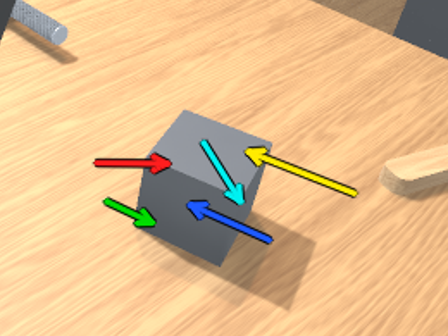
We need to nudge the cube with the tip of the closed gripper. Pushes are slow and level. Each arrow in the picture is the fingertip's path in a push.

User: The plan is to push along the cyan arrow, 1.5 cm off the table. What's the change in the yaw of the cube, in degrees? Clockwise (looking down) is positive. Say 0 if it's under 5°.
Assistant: 26
